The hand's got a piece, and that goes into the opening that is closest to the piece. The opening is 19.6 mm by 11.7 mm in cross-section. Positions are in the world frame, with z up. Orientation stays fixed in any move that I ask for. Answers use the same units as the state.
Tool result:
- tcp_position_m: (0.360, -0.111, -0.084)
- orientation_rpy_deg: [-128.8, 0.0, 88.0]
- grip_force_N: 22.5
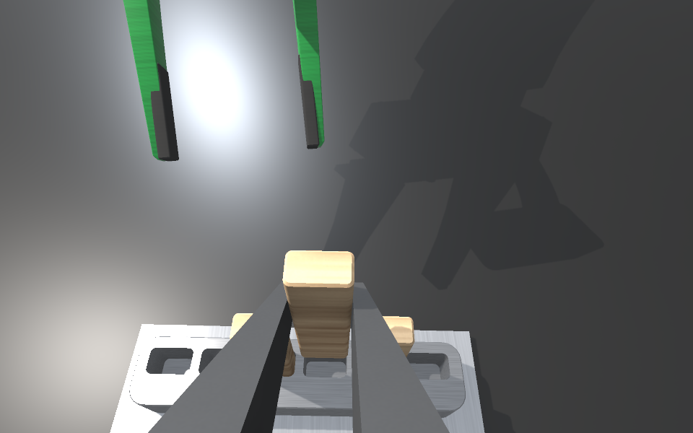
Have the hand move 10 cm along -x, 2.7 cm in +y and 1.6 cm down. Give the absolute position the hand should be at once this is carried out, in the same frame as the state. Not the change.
(0.260, -0.084, -0.100)
